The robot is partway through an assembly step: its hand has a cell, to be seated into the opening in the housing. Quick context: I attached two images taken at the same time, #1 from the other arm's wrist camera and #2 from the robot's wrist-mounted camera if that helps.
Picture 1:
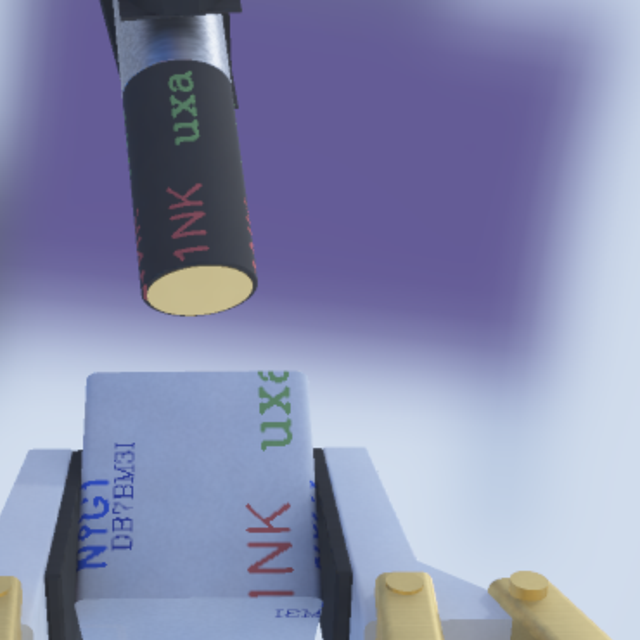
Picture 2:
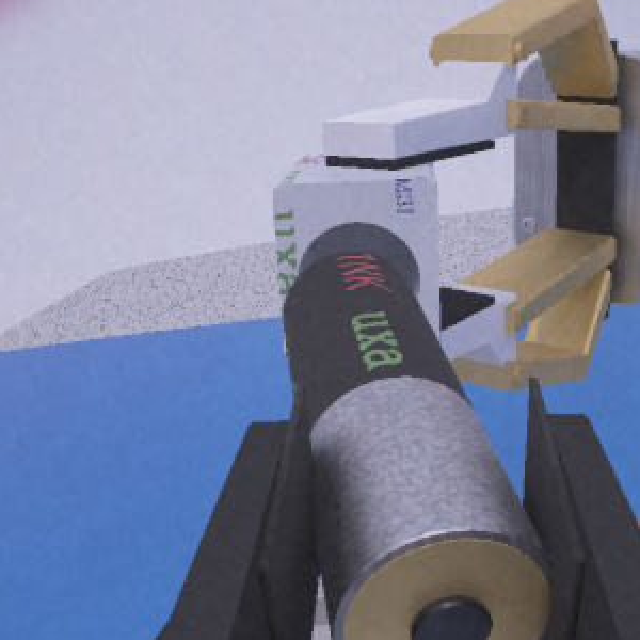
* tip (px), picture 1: (199, 291)
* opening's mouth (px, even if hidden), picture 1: (185, 420)
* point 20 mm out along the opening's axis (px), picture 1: (185, 323)
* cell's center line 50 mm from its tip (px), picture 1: (173, 61)
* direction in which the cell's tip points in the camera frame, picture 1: [0.11, 0.93, -0.35]
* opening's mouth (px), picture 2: (358, 282)
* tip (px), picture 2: (349, 314)
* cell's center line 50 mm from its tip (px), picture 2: (408, 496)
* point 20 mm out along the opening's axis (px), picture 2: (351, 315)
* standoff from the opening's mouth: 26.8 mm
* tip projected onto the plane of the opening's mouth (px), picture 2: (358, 269)
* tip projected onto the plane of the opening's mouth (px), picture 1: (201, 420)

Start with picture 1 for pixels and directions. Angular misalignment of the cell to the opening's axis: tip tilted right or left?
right

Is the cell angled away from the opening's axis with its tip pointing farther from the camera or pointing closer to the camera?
farther

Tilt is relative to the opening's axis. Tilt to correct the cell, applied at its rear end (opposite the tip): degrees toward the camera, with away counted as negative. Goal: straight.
-10°

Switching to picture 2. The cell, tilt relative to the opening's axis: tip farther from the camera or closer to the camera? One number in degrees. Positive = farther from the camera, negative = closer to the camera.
-3
